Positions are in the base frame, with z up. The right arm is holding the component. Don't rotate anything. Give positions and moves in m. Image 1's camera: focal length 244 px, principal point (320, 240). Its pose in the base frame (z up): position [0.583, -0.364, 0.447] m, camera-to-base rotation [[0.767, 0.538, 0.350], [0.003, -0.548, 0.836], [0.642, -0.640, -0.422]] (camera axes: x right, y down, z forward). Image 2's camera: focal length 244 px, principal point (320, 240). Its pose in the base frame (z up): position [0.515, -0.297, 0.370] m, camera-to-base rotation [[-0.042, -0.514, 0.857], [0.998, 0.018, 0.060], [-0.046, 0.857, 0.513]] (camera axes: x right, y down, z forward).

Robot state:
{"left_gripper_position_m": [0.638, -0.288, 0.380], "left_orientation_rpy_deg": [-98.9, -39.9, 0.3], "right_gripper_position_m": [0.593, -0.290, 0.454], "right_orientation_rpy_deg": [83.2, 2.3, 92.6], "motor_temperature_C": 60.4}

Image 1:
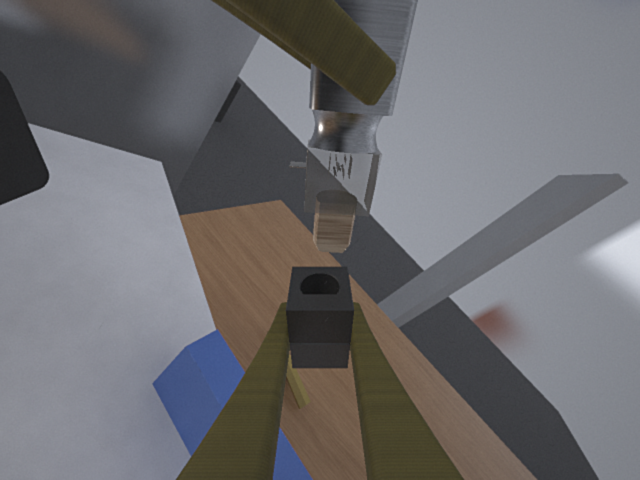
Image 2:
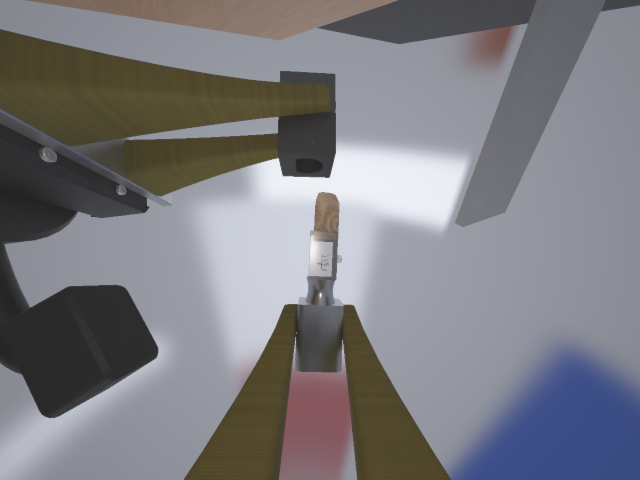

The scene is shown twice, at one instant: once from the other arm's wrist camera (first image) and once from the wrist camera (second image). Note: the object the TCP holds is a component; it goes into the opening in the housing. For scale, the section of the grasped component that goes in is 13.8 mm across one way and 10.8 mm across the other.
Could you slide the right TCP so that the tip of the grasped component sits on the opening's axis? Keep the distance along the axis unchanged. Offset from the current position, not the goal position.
[-0.003, -0.008, -0.003]
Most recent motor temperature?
60.4 C
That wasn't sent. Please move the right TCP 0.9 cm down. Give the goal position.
[0.593, -0.290, 0.445]
